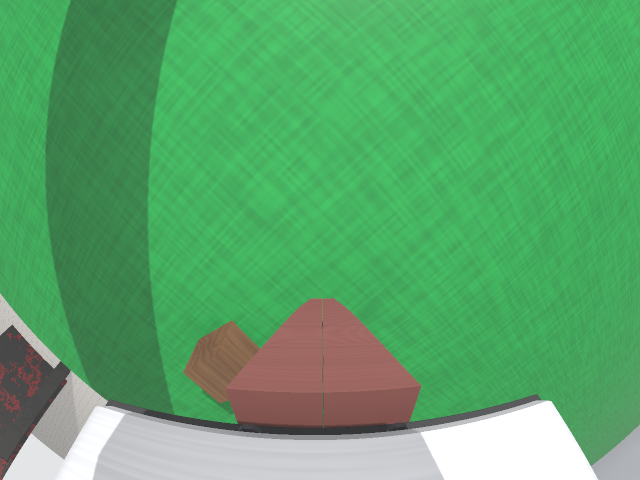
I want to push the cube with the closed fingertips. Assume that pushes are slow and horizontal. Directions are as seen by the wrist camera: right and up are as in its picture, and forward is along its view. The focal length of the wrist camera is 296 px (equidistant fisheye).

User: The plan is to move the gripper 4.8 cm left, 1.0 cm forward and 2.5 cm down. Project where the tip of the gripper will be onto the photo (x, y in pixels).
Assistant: (224, 352)

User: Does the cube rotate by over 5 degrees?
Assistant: Yes

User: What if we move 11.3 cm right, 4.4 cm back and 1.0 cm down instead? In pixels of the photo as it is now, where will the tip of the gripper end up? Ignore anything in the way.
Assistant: (595, 339)
